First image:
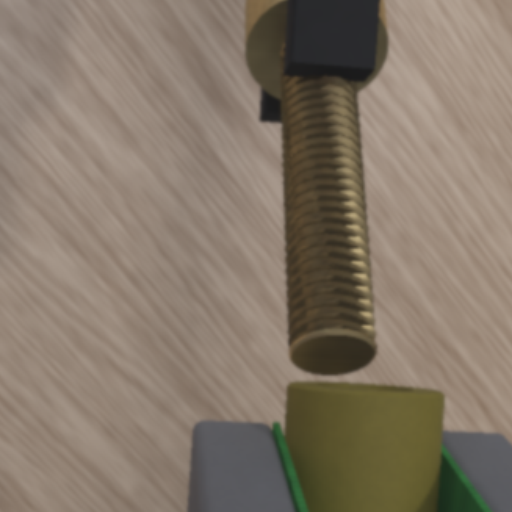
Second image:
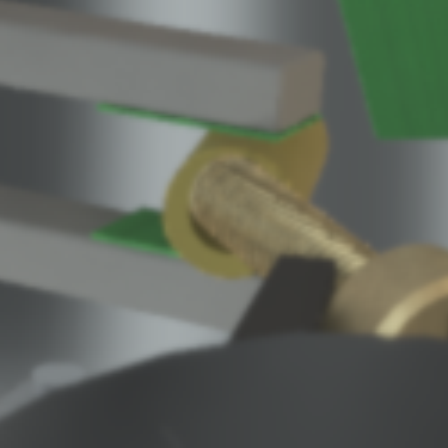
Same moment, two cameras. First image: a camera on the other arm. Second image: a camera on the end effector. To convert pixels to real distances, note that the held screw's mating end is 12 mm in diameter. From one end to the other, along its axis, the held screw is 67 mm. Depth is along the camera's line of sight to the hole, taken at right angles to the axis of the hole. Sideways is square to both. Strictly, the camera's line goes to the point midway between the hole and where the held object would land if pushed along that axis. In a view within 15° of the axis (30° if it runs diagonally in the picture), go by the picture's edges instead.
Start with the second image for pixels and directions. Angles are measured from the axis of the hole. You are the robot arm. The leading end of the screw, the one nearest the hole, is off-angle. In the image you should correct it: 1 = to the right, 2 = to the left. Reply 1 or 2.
1
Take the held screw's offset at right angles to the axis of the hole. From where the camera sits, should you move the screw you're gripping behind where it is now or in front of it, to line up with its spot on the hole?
Behind
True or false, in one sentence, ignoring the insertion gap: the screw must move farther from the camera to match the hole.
True, it must move farther from the camera.
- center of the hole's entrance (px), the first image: [365, 386]
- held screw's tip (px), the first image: [332, 356]
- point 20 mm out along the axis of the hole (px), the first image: [375, 233]
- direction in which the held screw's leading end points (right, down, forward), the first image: [0.00, 0.89, -0.46]
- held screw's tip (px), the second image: [226, 192]
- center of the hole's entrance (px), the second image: [229, 214]
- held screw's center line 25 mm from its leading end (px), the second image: [296, 249]
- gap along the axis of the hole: 3.8 mm
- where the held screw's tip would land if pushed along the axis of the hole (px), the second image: [231, 184]
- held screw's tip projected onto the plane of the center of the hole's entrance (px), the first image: [331, 385]
